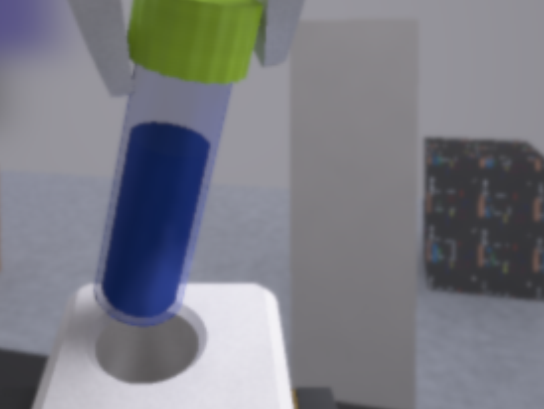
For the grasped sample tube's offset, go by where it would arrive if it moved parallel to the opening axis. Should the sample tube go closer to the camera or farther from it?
Closer

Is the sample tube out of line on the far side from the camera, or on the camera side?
On the far side from the camera, 4.1 mm.

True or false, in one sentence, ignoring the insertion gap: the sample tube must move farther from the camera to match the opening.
False, it must not move farther from the camera.

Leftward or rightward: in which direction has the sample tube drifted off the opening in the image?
Leftward

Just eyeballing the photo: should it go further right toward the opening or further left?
It should go further right.

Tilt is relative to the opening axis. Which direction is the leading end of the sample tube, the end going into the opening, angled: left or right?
left
